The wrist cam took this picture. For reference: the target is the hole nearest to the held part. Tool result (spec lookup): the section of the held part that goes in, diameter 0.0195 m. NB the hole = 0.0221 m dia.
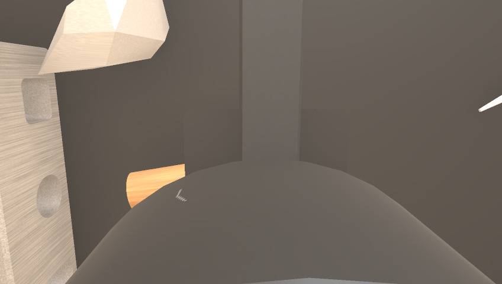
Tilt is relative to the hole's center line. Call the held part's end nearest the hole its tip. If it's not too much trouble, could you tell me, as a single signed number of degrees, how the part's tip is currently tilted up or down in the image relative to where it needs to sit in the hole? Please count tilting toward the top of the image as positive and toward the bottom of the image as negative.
-9°
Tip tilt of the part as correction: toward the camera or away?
As correction, the tip should be tilted 3° toward the camera.
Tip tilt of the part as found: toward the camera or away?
As found, the tip is tilted 3° away from the camera.
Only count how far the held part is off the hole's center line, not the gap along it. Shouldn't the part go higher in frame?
No
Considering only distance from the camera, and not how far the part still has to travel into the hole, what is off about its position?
It is too close to the camera
